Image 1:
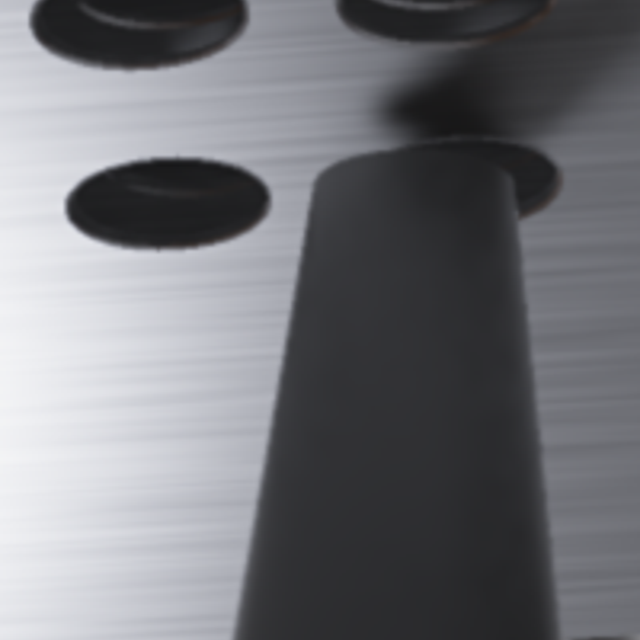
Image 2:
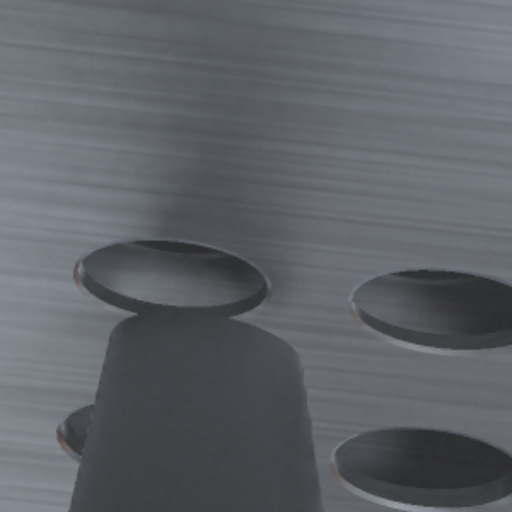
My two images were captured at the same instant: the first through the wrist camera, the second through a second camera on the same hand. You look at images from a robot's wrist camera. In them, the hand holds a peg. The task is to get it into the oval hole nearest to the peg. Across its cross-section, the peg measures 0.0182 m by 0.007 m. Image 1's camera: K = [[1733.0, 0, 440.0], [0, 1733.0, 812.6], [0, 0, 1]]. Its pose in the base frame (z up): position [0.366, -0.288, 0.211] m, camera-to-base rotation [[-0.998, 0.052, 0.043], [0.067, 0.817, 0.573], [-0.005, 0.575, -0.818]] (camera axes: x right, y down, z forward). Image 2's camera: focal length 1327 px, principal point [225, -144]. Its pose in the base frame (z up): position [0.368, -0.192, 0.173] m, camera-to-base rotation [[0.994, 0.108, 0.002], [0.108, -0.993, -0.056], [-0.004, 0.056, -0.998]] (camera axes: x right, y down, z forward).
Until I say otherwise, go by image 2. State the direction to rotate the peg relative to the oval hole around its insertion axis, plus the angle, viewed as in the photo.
counterclockwise, 4°

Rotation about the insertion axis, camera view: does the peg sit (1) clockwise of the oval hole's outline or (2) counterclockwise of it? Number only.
1

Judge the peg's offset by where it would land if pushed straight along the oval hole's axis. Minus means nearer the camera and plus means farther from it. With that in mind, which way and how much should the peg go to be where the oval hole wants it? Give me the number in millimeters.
-2.7 mm

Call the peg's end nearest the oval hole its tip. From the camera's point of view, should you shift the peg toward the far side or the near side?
The near side

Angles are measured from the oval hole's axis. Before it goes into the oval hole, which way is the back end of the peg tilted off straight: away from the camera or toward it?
The back end is tilted 3° toward the camera.
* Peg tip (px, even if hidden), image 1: [413, 184]
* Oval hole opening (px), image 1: [457, 185]
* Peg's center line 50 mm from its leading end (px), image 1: [404, 428]
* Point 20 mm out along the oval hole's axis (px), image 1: [458, 250]
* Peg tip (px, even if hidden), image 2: [206, 346]
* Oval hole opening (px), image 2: [172, 282]
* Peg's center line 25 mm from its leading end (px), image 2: [201, 470]
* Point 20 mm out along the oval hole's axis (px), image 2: [162, 370]
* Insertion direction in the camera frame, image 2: [0.00, -0.06, 1.00]
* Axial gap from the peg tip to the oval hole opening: 8.3 mm
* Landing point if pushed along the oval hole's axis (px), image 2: [208, 311]
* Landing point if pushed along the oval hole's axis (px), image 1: [415, 159]

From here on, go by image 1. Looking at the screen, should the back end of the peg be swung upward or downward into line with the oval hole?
upward

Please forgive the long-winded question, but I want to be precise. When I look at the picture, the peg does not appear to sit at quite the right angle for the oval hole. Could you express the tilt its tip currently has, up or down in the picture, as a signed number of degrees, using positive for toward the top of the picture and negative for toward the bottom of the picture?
+3°
